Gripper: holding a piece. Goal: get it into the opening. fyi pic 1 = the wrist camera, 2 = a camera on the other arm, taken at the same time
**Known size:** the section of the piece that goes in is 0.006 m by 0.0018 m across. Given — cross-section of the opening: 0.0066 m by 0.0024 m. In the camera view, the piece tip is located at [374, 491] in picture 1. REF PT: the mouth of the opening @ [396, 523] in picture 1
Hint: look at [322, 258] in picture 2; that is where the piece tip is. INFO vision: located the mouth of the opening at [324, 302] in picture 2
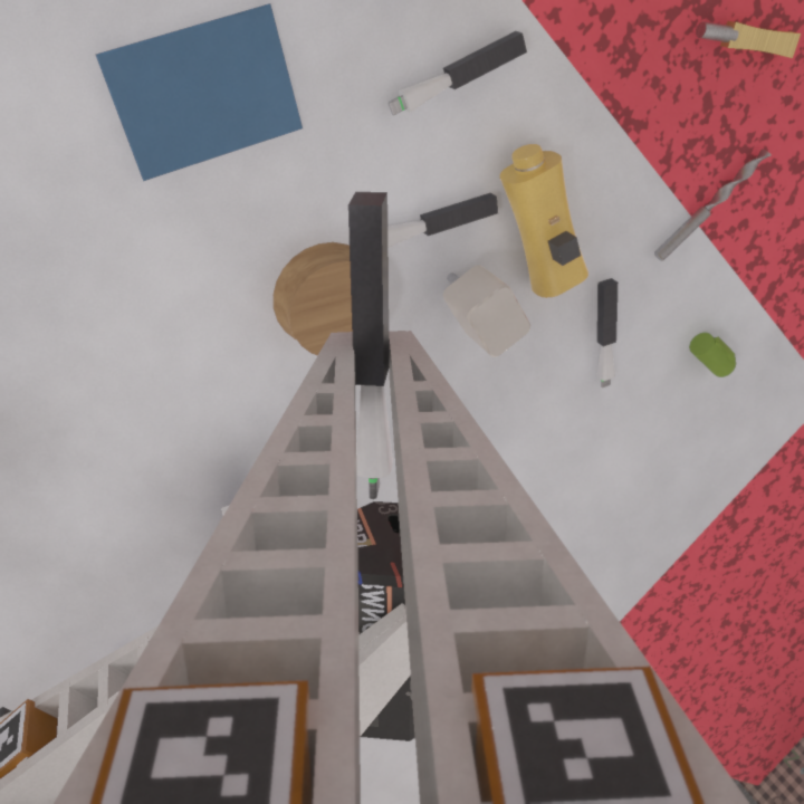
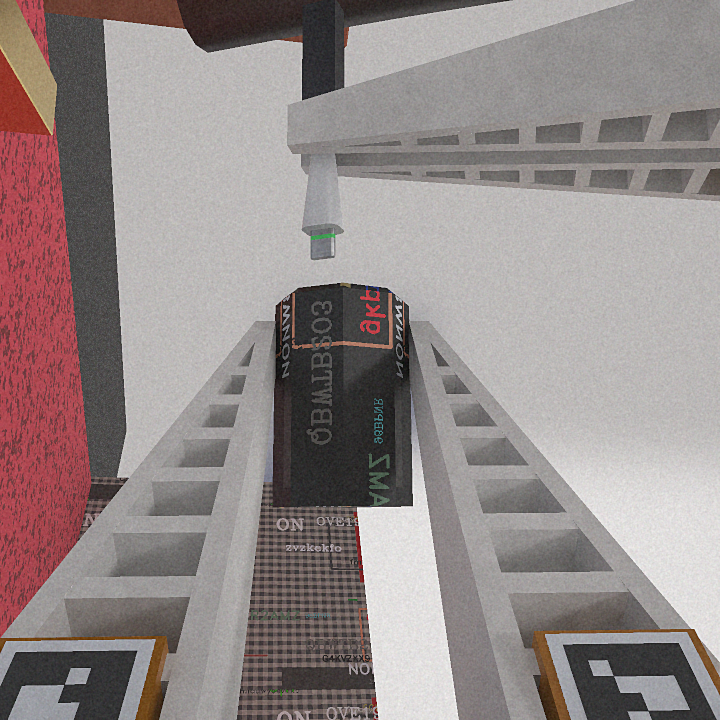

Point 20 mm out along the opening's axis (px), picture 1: [395, 445]
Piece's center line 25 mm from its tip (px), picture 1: [372, 387]
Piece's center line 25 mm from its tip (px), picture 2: [323, 154]
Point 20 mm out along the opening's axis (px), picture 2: [324, 219]
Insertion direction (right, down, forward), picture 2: [0.01, 0.98, -0.20]
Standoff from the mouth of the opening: 9 mm
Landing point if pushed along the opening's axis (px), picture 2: [322, 297]
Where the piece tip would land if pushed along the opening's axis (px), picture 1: [375, 526]
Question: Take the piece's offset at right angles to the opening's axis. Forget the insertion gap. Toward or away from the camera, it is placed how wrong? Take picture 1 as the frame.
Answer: Too much toward the camera
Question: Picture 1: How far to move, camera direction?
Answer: 1 mm away from the camera.
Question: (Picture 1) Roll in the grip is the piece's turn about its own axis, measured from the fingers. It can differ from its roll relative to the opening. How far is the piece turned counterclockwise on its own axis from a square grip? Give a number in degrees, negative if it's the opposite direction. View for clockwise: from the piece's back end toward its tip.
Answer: -9
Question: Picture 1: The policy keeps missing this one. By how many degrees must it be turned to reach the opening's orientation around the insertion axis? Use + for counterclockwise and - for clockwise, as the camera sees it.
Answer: 23°
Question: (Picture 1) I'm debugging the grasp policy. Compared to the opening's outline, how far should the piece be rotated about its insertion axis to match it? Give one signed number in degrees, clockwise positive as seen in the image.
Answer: -23°
